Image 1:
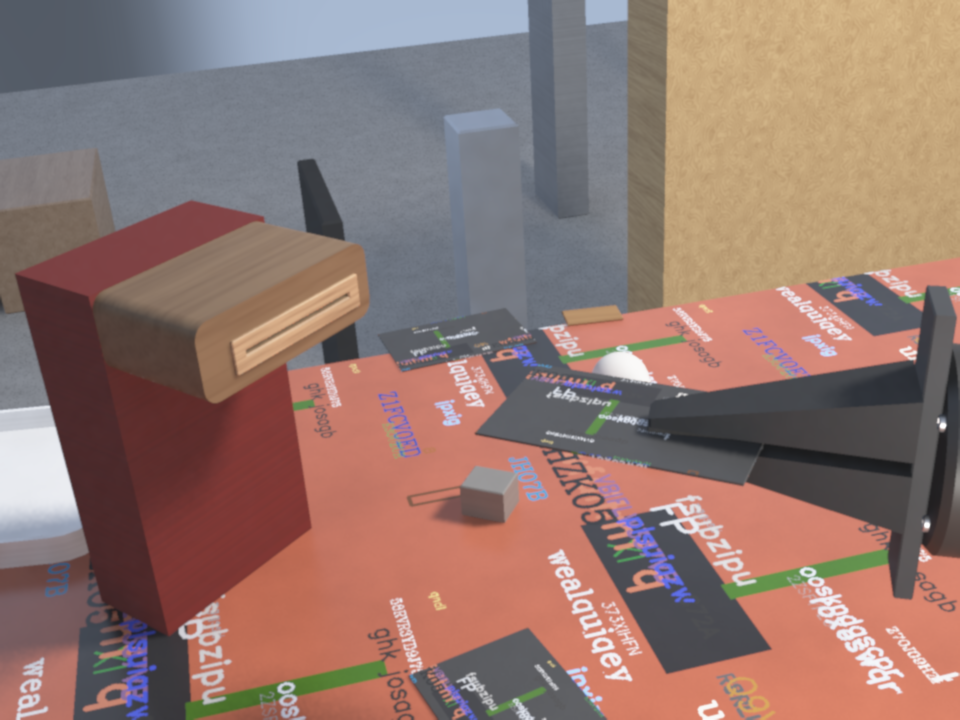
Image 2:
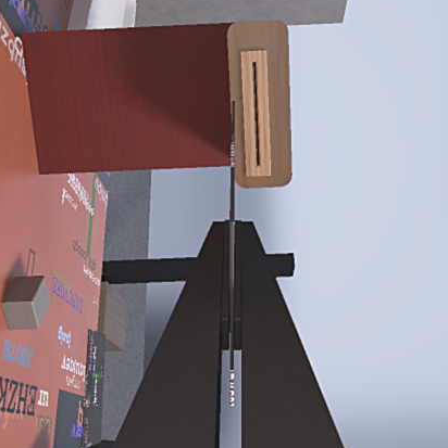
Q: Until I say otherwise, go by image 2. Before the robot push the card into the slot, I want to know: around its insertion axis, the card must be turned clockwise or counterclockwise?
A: Counterclockwise
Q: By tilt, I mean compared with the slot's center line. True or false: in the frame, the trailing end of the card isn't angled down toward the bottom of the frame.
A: False
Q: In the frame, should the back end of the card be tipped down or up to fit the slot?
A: up
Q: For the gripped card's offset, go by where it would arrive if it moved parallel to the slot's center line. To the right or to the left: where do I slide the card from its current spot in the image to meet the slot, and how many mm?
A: To the right, 11 mm
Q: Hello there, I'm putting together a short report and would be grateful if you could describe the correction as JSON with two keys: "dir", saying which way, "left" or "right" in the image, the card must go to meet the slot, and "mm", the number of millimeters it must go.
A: {"dir": "right", "mm": 11}
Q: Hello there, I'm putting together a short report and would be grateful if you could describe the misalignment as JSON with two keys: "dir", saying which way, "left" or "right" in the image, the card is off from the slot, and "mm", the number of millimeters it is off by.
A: {"dir": "left", "mm": 11}
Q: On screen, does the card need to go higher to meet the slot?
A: Yes
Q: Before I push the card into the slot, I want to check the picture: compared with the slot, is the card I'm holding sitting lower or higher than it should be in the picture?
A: lower
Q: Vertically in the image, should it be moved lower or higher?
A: Higher
